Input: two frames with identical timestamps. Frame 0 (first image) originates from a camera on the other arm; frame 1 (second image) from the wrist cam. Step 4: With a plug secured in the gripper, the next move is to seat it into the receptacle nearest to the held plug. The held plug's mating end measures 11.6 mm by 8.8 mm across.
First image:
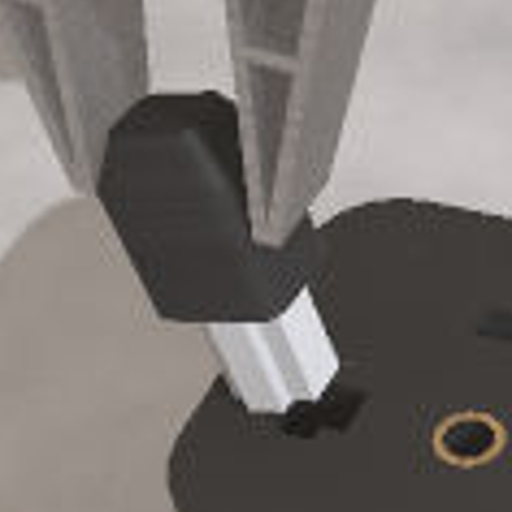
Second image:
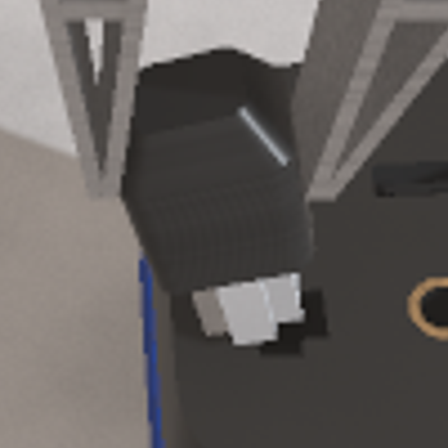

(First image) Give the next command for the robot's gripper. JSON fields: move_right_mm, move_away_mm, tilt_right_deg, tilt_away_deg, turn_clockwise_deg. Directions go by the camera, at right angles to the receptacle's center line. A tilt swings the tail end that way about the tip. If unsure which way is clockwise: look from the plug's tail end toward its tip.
{"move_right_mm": 2.3, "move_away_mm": -2.2, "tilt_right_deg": 10, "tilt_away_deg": -12, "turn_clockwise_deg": 0}
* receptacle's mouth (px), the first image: [312, 402]
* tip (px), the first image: [288, 383]
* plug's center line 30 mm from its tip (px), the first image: [195, 181]
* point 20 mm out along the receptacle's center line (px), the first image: [288, 285]
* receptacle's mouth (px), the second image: [276, 315]
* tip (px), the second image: [252, 305]
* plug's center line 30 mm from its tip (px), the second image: [205, 149]
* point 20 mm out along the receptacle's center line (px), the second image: [300, 224]
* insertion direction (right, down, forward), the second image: [0.08, 0.40, 0.91]
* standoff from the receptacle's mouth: 2 mm
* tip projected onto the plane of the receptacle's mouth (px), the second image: [250, 313]
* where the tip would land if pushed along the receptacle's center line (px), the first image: [290, 393]
